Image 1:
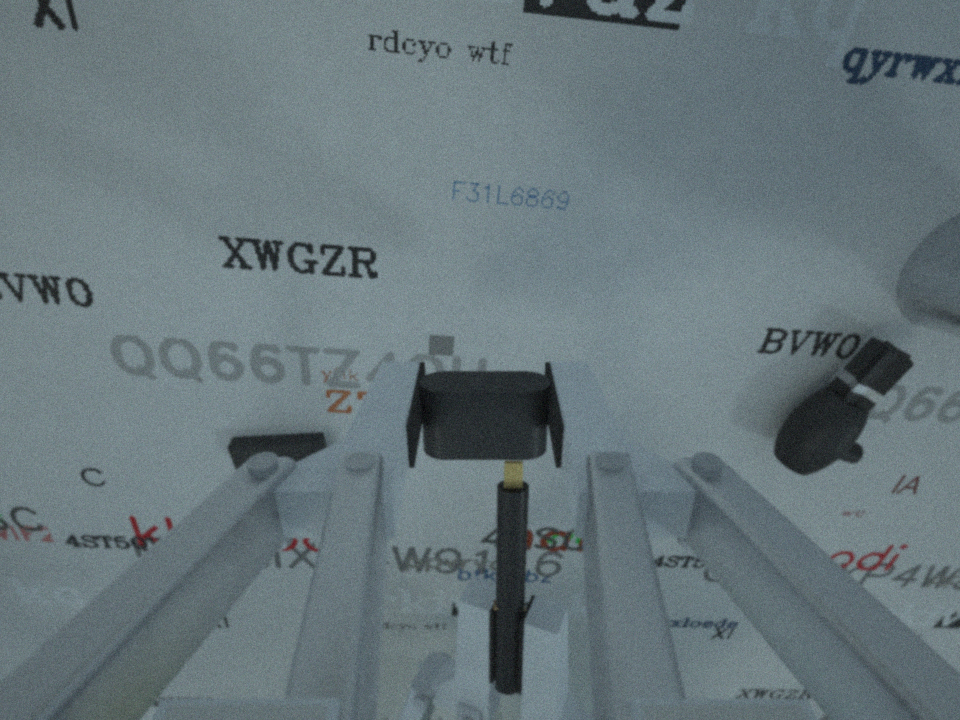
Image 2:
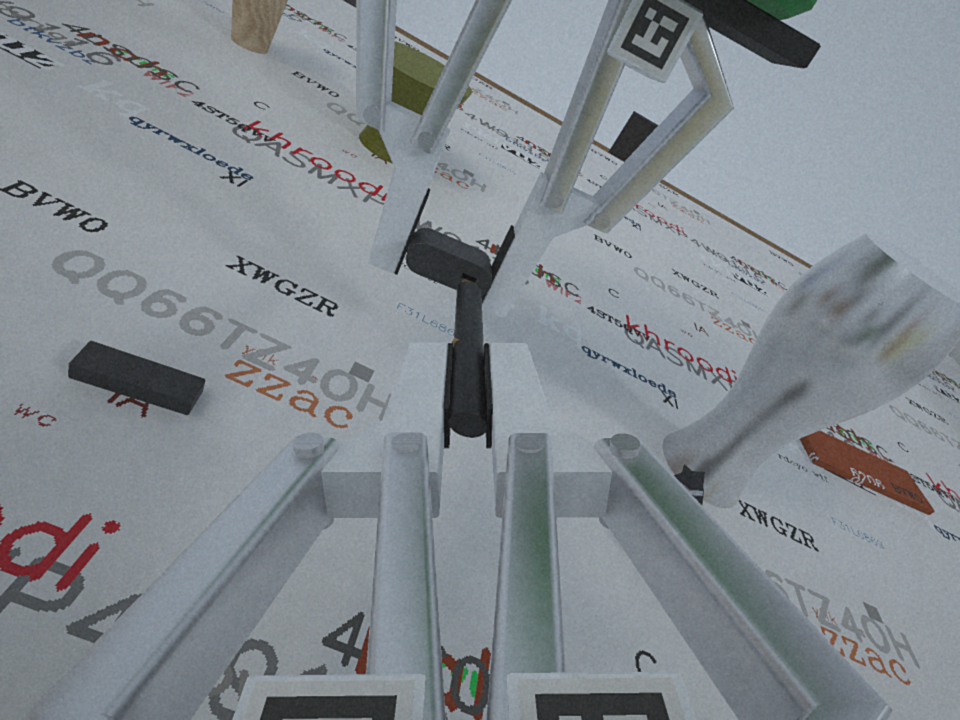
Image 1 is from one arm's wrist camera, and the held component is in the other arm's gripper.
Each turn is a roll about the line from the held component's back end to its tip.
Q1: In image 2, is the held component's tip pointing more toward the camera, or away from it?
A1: Away

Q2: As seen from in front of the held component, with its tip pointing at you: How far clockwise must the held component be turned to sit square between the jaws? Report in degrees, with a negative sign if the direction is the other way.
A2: 23

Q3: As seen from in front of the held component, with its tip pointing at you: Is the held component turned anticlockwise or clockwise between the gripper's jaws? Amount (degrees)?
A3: Anticlockwise, 23°

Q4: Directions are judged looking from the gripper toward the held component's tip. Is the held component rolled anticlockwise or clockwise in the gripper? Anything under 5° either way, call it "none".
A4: Clockwise
